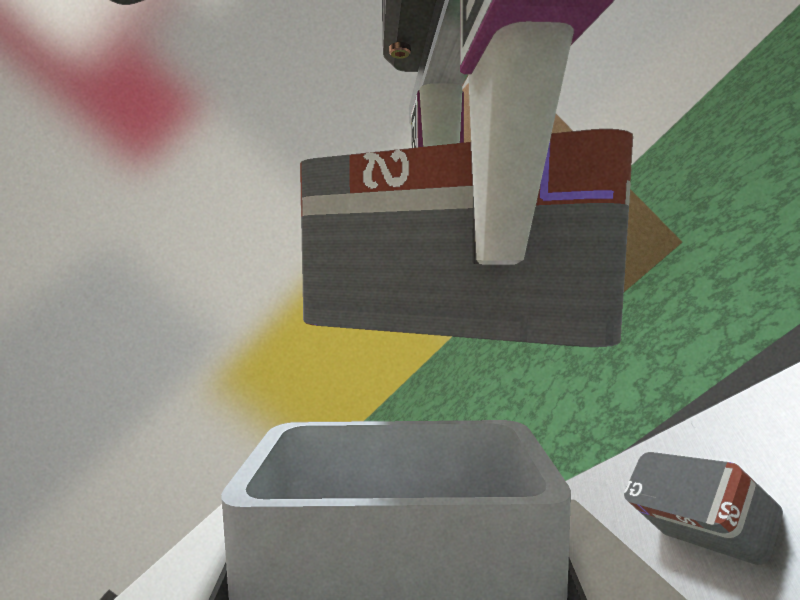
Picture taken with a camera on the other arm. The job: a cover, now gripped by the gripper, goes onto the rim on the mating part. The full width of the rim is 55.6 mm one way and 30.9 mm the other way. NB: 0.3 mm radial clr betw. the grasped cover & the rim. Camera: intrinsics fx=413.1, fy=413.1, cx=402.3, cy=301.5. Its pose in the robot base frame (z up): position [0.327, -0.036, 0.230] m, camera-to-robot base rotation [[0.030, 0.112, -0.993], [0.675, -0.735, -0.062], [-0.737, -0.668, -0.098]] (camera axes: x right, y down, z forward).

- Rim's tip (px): [397, 454]
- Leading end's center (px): [457, 321]
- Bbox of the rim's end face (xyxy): [210, 419, 581, 507]
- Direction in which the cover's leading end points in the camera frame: [0.00, 0.99, 0.11]
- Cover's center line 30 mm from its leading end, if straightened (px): [457, 174]
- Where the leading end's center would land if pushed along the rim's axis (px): [457, 425]

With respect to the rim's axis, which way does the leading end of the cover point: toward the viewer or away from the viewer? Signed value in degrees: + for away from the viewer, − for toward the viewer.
-0.9

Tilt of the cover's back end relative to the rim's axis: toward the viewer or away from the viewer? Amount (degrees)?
Away, 0.9°

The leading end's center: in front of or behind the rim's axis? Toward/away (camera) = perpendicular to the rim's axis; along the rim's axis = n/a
Behind

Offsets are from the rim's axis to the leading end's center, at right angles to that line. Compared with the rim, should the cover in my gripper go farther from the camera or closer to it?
It should go closer to the camera.

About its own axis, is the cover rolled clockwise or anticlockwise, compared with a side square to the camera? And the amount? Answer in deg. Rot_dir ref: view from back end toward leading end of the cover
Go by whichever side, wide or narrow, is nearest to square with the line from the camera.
Clockwise, 15.0°

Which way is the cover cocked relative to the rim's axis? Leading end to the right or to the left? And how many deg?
Left, 1.1°

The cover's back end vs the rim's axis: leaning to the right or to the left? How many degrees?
Right, 1.1°

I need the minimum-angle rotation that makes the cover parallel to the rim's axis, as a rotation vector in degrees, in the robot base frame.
[1, 1, -1]

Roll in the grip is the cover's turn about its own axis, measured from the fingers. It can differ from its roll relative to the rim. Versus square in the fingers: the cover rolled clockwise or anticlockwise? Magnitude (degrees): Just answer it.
Clockwise, 27.0°

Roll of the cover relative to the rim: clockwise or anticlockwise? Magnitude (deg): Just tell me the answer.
Clockwise, 22.2°

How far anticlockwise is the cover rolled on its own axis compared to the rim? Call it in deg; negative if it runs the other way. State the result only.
-22.2

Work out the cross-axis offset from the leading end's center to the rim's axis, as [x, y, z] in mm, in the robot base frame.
[12.1, -9.2, 9.6]
